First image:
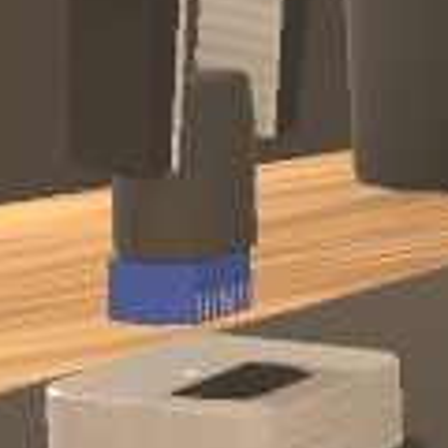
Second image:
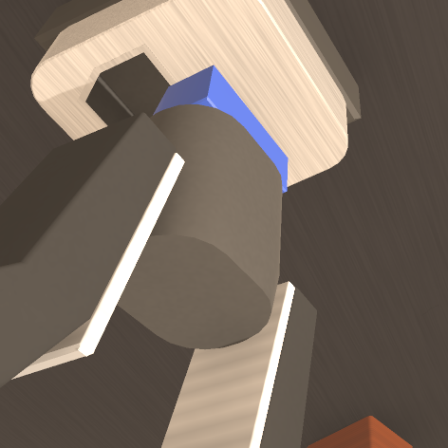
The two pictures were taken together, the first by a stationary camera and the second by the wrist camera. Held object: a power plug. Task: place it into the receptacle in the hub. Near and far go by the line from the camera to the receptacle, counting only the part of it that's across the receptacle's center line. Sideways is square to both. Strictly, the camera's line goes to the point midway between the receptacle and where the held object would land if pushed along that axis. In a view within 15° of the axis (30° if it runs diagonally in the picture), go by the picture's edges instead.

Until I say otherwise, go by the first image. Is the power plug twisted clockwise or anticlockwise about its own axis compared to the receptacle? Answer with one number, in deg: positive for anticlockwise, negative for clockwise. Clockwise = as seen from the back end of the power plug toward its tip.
+1
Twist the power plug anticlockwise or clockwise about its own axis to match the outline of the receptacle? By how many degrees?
Clockwise, 1°
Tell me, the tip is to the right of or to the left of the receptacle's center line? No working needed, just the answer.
Left
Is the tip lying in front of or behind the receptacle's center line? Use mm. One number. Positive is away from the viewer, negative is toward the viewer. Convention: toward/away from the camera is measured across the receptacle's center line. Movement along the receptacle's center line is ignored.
+9
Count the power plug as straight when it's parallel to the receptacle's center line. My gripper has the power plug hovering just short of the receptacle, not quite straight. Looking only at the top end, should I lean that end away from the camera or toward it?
Toward the camera.
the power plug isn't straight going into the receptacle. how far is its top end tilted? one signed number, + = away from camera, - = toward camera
+2°
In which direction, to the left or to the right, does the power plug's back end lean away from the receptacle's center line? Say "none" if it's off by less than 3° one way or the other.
none
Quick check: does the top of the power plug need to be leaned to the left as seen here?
Yes.
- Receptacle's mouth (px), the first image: (246, 382)
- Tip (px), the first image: (187, 313)
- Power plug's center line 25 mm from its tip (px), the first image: (183, 132)
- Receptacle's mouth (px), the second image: (149, 118)
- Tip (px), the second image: (217, 130)
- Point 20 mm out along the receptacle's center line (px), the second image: (120, 196)
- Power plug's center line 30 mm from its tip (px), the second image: (193, 279)
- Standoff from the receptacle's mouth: 8 mm
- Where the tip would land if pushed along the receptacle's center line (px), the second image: (223, 103)
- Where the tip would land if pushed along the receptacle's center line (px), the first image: (190, 369)
